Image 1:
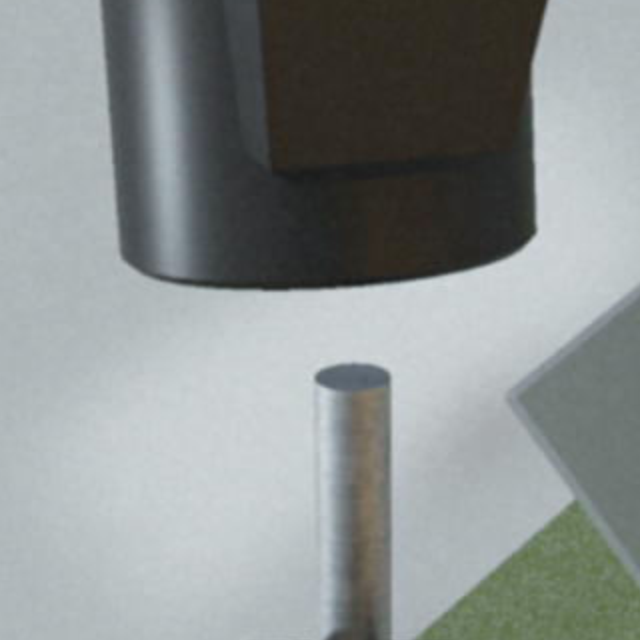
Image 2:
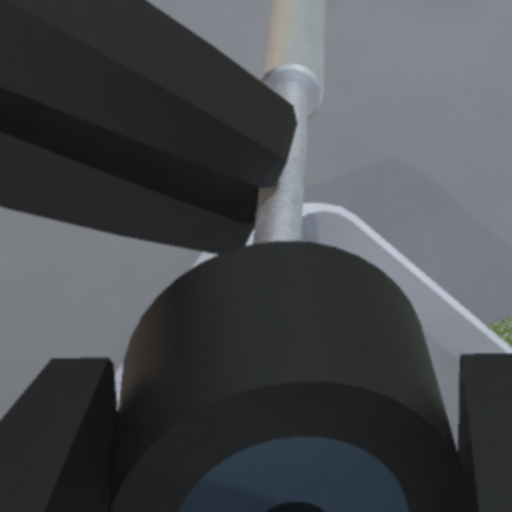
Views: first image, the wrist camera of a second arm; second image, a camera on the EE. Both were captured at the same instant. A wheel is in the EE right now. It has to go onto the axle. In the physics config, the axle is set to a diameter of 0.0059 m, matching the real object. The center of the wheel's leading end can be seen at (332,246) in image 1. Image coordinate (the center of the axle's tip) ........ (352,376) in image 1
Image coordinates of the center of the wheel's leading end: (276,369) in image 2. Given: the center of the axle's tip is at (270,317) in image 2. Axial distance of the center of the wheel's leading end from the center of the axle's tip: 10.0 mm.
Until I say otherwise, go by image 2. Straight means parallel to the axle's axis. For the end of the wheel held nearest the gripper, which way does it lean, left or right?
right
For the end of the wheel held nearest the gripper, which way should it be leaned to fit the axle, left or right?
left
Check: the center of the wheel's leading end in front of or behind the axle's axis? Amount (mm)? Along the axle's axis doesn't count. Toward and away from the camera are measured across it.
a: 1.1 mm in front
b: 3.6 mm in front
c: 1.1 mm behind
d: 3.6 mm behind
a
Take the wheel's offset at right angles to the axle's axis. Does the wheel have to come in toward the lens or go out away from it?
out
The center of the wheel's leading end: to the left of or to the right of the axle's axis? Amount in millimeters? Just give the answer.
Right, 1.1 mm
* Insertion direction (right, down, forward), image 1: [-0.01, 0.97, 0.24]
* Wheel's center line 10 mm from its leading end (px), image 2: (283,439)
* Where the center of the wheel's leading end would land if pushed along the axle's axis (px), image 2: (281,308)
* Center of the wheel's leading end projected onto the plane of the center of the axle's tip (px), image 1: (334,373)
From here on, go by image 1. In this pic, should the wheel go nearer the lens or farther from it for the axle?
Nearer
